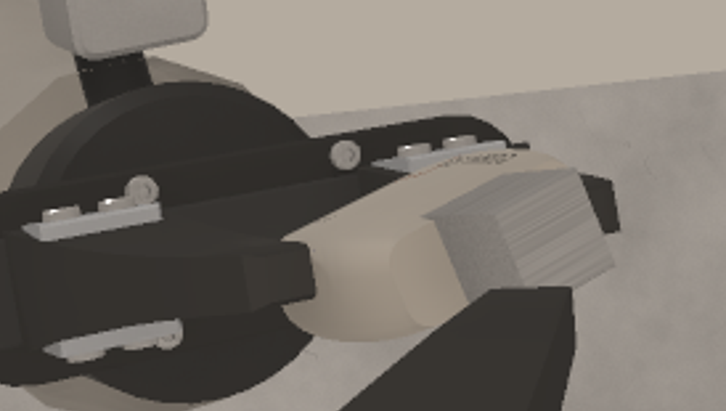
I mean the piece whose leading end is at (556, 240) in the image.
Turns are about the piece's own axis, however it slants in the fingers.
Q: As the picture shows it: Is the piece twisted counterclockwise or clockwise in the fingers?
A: counterclockwise
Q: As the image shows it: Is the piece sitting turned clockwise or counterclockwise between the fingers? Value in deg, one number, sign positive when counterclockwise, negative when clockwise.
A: +14.5
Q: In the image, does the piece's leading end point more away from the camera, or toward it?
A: toward
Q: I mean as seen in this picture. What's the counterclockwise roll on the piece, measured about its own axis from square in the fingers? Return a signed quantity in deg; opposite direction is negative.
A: +14.5
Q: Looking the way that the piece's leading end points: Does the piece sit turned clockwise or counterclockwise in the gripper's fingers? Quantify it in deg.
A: 14.5° clockwise
